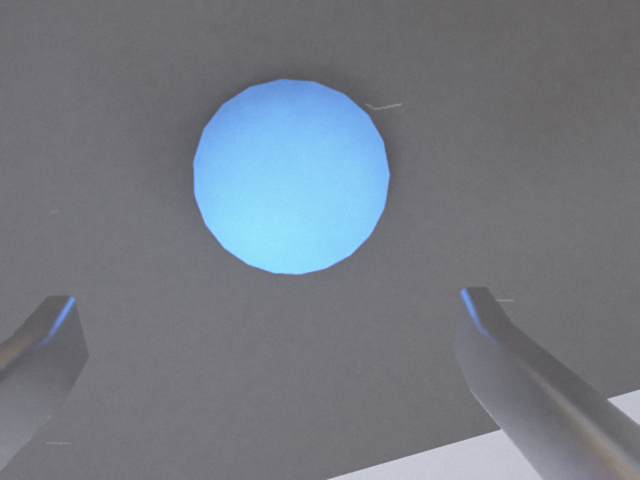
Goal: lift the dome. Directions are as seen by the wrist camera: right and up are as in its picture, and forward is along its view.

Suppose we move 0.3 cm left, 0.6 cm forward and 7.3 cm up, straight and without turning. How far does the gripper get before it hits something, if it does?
All the way

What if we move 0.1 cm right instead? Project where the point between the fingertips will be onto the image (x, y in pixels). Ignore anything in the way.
(275, 324)

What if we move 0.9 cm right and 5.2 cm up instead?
(306, 126)

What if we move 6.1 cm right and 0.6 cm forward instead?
(493, 321)

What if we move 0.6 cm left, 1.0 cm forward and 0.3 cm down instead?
(251, 331)

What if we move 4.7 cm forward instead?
(282, 304)

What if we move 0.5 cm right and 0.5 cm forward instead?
(290, 321)
